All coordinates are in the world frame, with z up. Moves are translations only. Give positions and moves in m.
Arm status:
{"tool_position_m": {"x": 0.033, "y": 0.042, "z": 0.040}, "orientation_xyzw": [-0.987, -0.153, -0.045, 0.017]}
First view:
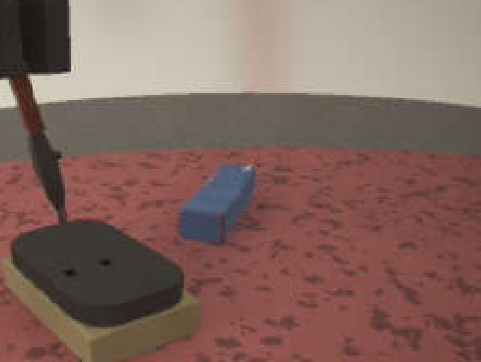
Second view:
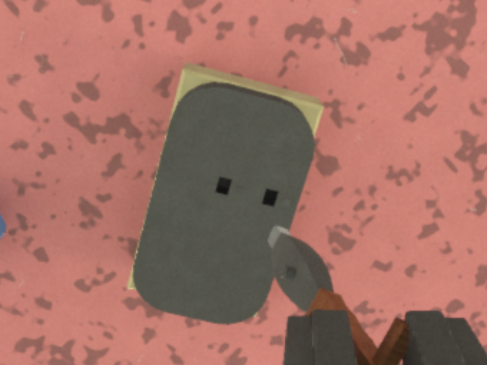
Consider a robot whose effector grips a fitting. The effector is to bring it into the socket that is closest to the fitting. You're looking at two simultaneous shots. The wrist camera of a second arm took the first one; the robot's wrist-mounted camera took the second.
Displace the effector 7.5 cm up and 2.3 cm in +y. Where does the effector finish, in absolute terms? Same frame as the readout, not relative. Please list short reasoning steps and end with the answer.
Now at {"x": 0.033, "y": 0.042, "z": 0.040}
Move by {"x": 0.000, "y": 0.023, "z": 0.075}
x: 0.033 + 0.000 = 0.033
y: 0.042 + 0.023 = 0.065
z: 0.040 + 0.075 = 0.115
So: {"x": 0.033, "y": 0.065, "z": 0.115}
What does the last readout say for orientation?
[-0.987, -0.153, -0.045, 0.017]
